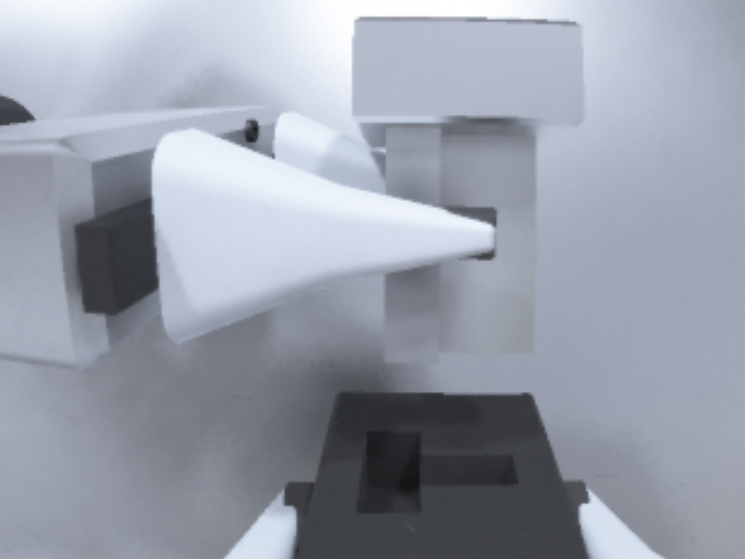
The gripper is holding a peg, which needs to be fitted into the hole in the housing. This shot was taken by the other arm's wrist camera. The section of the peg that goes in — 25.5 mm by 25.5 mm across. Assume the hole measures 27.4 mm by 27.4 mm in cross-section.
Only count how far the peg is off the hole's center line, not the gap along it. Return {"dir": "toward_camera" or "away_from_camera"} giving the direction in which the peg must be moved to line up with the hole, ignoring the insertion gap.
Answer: {"dir": "toward_camera"}

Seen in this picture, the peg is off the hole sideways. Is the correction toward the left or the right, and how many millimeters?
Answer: Toward the left, 3 mm

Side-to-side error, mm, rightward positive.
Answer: 3 mm

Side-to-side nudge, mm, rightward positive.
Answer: -3 mm

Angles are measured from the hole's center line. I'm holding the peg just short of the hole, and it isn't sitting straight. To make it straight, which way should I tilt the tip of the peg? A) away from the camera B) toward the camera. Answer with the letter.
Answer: A

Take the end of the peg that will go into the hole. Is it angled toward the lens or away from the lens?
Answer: Toward the lens
